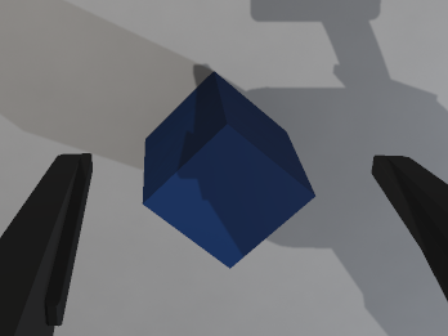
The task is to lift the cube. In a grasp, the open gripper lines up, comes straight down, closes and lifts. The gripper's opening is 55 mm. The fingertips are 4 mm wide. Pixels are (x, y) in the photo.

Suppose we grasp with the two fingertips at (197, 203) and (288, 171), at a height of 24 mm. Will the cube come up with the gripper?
No
